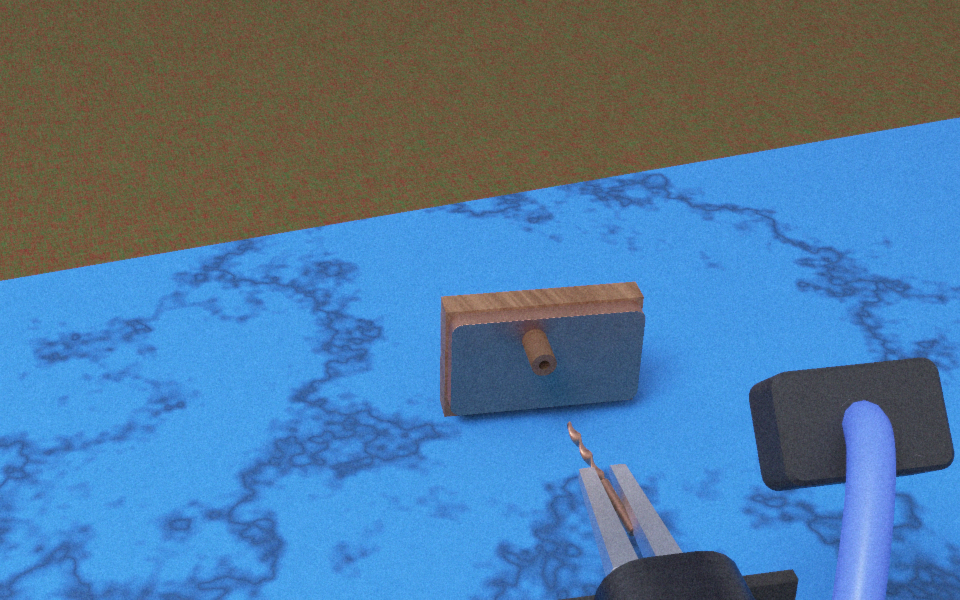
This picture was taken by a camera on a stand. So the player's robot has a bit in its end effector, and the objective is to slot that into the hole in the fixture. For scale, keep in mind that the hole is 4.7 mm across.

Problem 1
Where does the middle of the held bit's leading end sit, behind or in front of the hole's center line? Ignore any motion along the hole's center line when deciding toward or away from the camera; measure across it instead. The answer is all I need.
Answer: In front
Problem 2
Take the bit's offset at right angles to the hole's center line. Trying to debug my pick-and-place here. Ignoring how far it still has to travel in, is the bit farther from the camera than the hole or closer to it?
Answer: Closer
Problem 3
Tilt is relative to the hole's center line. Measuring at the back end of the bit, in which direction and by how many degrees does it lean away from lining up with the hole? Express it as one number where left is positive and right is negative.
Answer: -7.1°
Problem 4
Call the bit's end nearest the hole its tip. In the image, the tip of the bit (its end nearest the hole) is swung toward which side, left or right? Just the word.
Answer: left
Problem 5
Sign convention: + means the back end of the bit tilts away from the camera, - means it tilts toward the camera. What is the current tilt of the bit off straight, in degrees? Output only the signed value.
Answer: +7.8
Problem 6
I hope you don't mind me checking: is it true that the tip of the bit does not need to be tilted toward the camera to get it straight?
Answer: Yes
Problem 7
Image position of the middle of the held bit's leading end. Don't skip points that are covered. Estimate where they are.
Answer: [569, 425]
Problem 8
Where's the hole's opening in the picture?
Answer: [544, 365]
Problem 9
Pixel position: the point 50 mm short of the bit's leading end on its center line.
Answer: [621, 513]
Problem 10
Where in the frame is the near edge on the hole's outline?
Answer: [542, 361]
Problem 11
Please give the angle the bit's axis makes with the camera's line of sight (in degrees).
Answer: 48.9°
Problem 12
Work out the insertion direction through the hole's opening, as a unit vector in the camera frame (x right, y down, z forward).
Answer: [-0.18, -0.53, 0.83]
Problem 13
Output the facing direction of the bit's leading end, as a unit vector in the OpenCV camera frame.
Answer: [-0.34, -0.58, 0.74]
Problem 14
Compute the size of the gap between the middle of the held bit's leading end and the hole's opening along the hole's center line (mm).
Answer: 43.7 mm
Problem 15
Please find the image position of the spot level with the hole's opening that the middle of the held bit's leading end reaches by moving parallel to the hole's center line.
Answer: [544, 363]
